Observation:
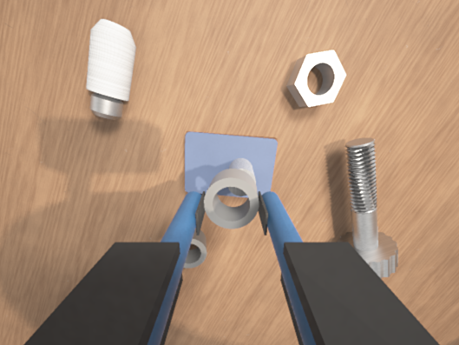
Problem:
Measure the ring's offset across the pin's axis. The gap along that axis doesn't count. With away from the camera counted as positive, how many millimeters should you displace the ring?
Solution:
-3.3 mm
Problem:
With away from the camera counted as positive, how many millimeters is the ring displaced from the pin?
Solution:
3.3 mm
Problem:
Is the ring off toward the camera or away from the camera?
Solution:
away from the camera
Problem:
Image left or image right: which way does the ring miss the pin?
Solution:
Image left
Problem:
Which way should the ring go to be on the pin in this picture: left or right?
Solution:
right
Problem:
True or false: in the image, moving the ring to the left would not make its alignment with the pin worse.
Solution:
False
